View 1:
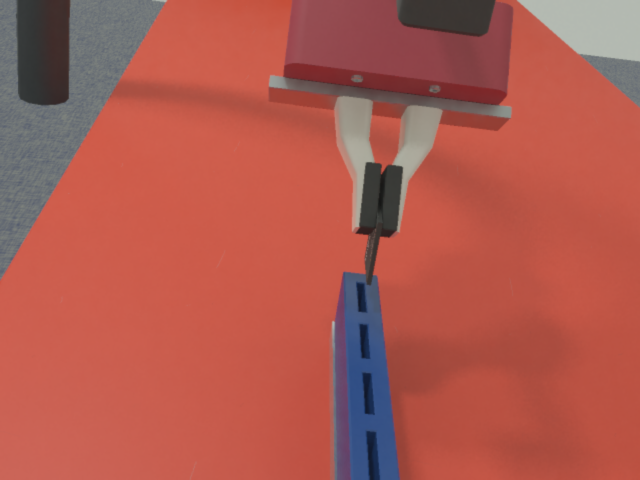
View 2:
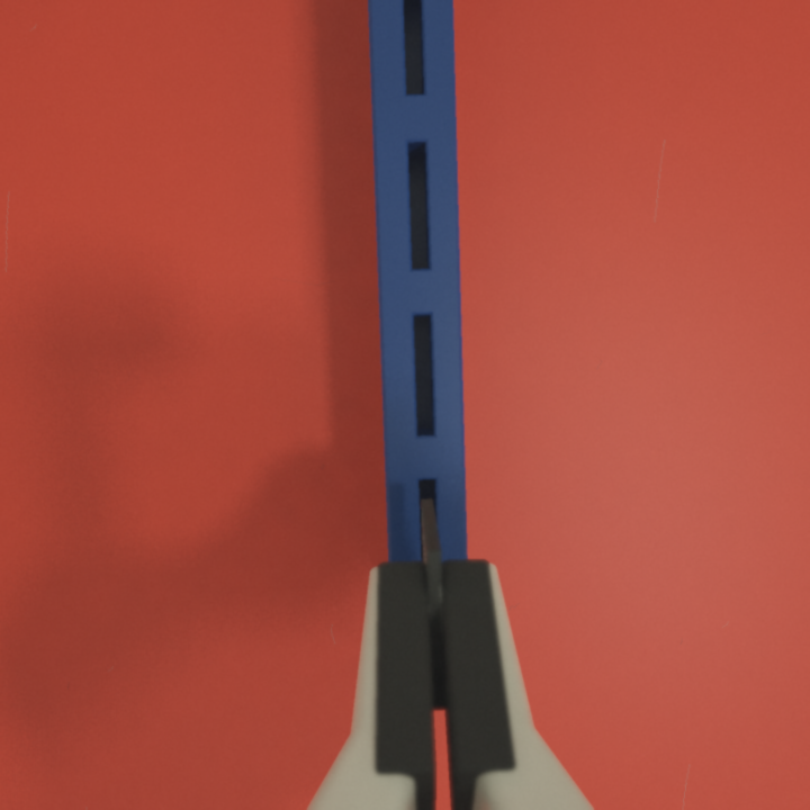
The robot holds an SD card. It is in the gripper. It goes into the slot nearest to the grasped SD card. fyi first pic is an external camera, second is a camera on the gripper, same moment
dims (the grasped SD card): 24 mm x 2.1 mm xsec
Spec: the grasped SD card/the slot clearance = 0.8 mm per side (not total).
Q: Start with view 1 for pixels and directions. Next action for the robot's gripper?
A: It's lined up and straight, so guide it straight in.
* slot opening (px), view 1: (361, 296)
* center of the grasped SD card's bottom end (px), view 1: (367, 271)
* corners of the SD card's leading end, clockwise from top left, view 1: (364, 258), (368, 259), (371, 285), (366, 285)
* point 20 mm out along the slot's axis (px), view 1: (368, 259)
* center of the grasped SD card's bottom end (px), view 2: (428, 559)
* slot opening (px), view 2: (429, 538)
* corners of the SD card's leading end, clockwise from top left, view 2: (421, 499), (432, 498), (435, 619), (425, 620)
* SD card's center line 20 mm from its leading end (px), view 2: (433, 599)
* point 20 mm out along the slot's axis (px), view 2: (432, 570)
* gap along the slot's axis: 14 mm
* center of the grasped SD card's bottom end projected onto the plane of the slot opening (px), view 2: (426, 539)
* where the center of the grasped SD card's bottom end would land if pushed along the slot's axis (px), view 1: (362, 296)
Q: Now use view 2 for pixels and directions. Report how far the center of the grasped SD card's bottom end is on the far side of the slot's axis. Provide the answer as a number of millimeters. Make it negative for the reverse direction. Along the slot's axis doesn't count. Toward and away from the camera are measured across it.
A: 0
